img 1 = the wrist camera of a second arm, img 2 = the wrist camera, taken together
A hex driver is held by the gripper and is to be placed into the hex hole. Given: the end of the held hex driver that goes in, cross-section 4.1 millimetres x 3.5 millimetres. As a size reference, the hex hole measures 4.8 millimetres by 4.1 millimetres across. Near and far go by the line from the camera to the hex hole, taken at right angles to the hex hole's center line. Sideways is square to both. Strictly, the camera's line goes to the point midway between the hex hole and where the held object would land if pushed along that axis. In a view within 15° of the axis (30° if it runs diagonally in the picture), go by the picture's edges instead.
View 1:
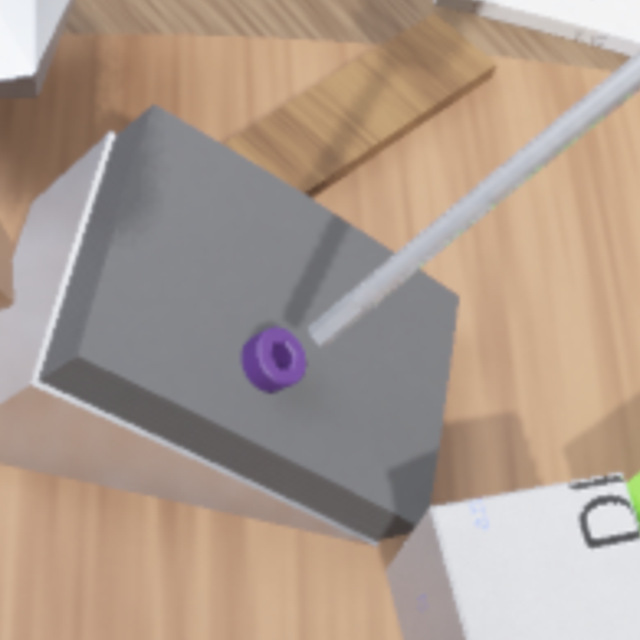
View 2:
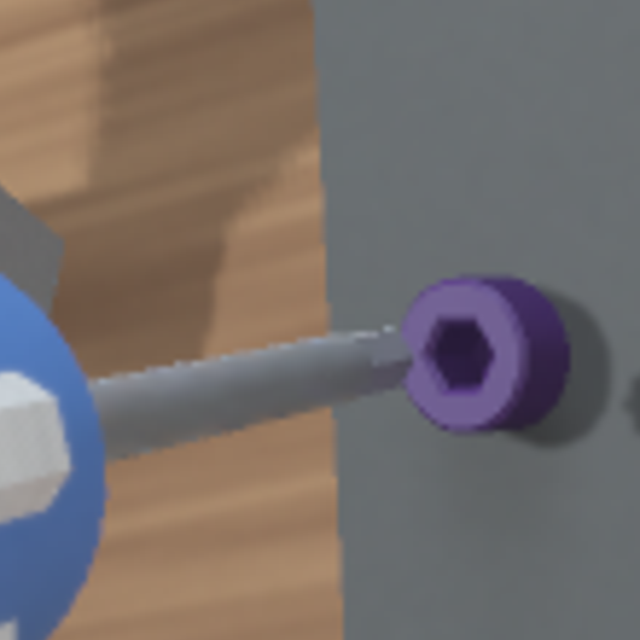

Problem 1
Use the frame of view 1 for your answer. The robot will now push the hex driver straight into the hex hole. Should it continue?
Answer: No. Swing the hex driver's rear end 14 degrees down in the image and 17 degrees towards the camera, pivoting on its leading end. Turn it 2 degrees clockwise, as seen from its rear end. Then guide it straight in.
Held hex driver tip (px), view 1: (316, 337)
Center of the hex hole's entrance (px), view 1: (283, 355)
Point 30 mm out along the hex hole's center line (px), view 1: (412, 298)
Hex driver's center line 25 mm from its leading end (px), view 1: (431, 241)
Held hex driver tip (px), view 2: (384, 358)
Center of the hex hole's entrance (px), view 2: (458, 356)
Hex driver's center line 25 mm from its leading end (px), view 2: (264, 385)
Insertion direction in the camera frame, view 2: [0.75, 0.03, 0.66]
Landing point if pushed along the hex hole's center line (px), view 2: (465, 354)
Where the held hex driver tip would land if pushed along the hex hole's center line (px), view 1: (283, 352)
